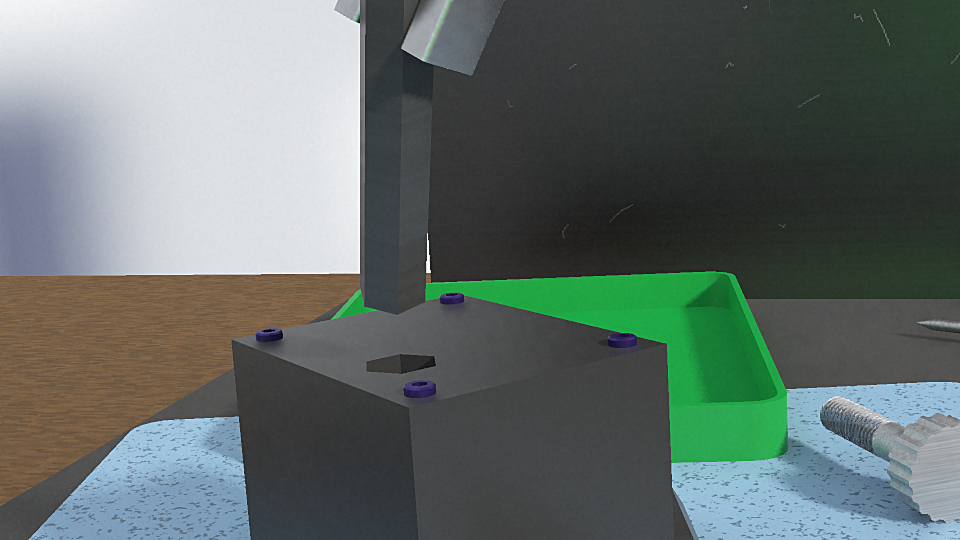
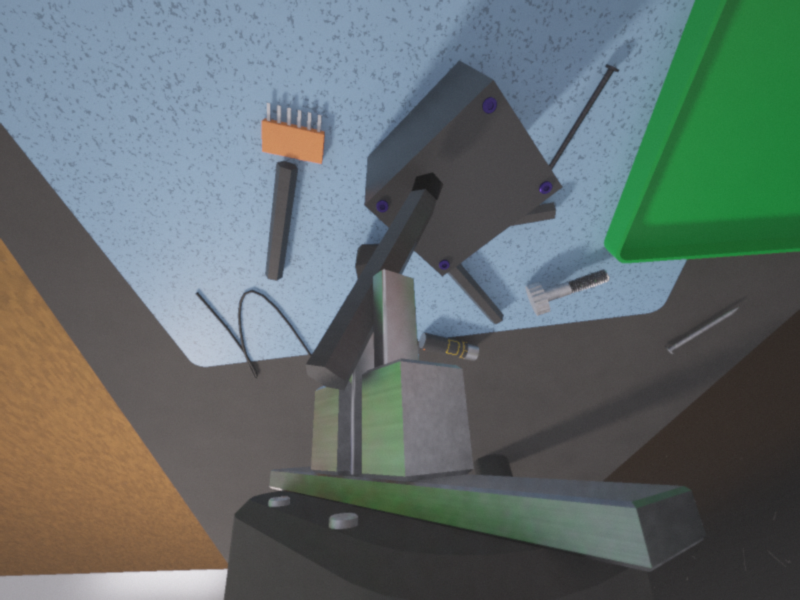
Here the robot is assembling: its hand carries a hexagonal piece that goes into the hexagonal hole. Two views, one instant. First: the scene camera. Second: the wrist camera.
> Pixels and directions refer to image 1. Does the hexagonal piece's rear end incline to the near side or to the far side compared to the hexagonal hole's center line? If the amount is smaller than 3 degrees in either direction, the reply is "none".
Near side
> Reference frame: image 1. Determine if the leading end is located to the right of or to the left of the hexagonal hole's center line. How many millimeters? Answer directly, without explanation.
1 mm left
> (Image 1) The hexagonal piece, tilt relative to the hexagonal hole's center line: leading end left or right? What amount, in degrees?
4 degrees left
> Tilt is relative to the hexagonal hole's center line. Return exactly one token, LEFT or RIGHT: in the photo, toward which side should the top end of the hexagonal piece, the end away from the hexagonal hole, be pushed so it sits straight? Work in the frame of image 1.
LEFT
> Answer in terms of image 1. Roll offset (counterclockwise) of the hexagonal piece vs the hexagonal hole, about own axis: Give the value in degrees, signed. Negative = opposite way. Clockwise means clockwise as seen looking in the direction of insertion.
6
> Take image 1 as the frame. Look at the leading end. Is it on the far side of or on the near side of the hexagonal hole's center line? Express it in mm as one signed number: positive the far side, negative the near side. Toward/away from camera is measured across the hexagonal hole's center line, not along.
-3
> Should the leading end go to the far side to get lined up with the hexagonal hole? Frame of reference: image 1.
Yes
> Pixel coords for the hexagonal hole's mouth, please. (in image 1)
(400, 363)
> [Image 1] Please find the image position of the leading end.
(392, 293)
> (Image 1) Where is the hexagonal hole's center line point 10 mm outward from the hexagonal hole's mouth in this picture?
(396, 307)
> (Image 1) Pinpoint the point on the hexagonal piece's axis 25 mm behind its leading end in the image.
(394, 166)
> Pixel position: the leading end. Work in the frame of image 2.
(422, 202)
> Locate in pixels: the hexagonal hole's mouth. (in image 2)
(427, 188)
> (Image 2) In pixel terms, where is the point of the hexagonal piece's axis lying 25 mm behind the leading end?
(399, 242)
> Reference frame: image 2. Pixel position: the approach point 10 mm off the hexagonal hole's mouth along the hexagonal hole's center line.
(430, 198)
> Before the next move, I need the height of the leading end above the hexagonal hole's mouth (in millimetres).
13
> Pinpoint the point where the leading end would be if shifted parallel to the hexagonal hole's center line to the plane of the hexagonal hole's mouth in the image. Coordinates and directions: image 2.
(419, 188)
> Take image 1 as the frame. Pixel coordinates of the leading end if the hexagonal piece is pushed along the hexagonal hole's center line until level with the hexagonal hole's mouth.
(397, 368)
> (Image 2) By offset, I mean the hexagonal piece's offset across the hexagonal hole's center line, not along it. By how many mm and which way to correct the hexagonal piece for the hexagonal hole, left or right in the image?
3 mm right
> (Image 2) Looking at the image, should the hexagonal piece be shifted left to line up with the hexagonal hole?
No
